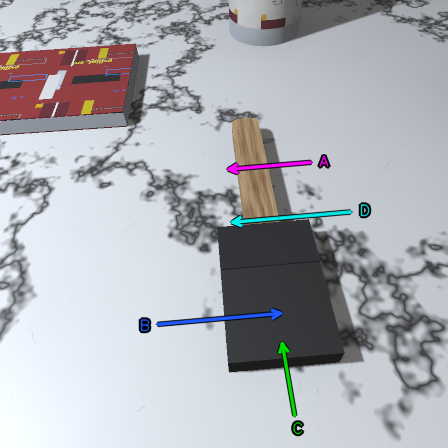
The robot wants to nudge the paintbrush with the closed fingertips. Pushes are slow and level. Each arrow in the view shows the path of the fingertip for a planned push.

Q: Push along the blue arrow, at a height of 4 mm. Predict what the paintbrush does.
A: It slides, and turns counterclockwise by about 15° (seen from above).
